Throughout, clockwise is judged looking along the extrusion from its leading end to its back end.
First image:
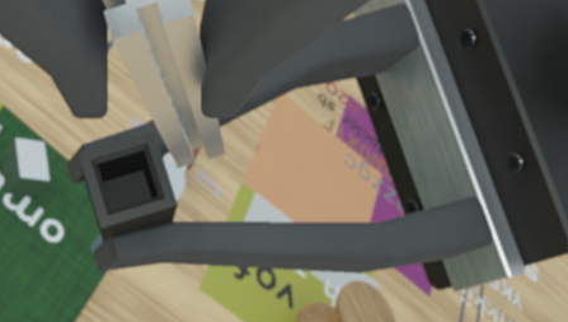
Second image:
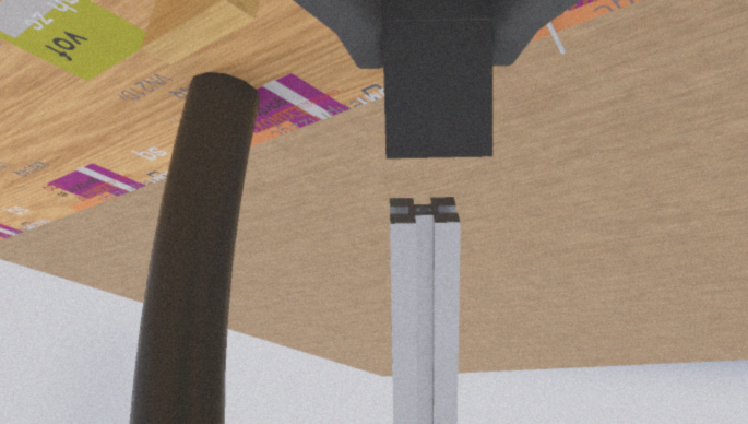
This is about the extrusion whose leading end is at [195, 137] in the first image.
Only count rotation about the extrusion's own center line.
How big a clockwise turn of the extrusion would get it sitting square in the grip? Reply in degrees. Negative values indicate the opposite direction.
-15
